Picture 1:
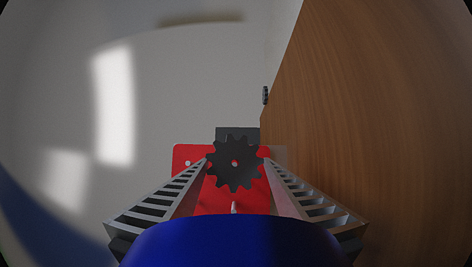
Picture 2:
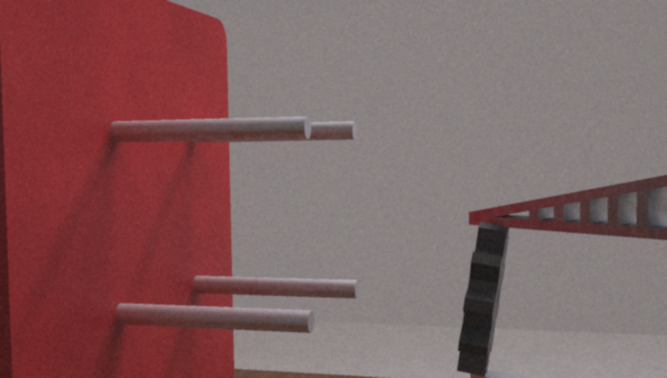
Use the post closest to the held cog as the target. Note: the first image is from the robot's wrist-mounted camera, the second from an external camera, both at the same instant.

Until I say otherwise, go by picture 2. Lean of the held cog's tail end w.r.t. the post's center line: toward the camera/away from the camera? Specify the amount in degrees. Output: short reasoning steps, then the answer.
If it were straight, the held cog would be seen about 84° from end-on
It's seen about 86° from end-on
Its tail end leans 86 - 84 = 2° away from the camera, so its leading end points toward the camera
So: Away, 2°
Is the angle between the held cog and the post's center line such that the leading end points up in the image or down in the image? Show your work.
Leading end at [470, 293]
10 mm back along its center line: [501, 298]
If it were straight, that would be at [502, 294]
The difference has a component of 4.6 px down in the image
At about 3.12 px/mm, that's 4.6 / 3.12 = 1.5 mm
Its tail end leans asin(1.5 / 10) = 9° that way, so its leading end points up in the image
So: Up
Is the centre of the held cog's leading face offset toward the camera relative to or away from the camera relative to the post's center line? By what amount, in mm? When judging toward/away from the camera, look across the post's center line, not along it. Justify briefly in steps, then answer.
Leading end at [470, 293], post at [357, 289]
Gap along the axis ≈ 38.5 mm
Pushed straight on, it lands at [356, 289]
Its miss has a component of 0.8 px toward the camera
Scale that way ≈ 0.7 px/mm
Offset = 0.8 / 0.7 = 1.1 mm
So: Toward, 1.1 mm
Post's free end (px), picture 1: [234, 164]
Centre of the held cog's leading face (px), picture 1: [233, 163]
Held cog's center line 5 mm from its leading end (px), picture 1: [234, 163]
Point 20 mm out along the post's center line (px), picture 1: [234, 163]
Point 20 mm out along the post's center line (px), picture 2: [415, 291]
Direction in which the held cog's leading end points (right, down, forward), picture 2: [-0.96, -0.15, 0.24]
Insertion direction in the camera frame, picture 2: [-0.96, 0.00, 0.27]
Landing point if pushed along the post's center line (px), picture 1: [234, 165]
